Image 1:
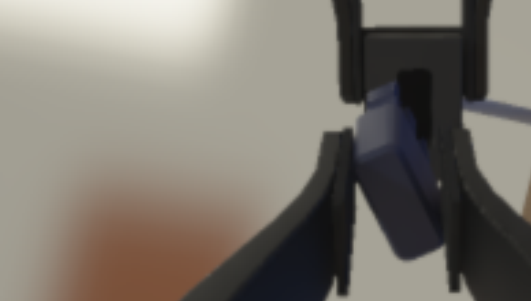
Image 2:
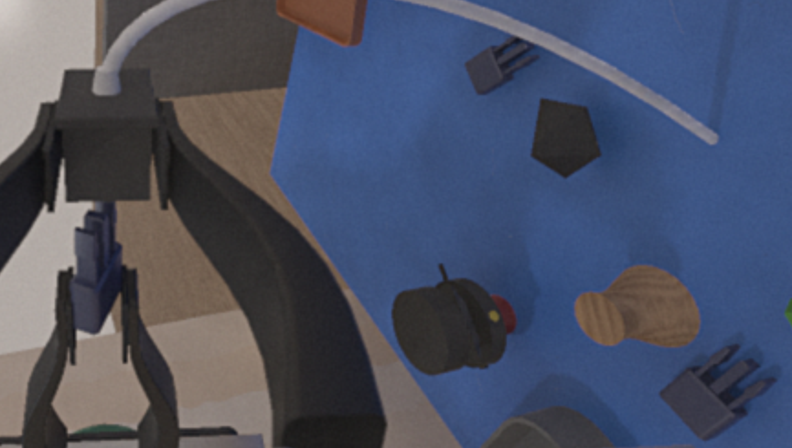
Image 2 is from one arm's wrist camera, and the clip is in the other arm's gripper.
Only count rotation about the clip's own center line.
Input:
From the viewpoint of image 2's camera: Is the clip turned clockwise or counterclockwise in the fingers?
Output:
Clockwise

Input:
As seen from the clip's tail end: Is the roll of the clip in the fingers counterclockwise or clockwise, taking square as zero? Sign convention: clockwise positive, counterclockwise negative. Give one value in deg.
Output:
-24
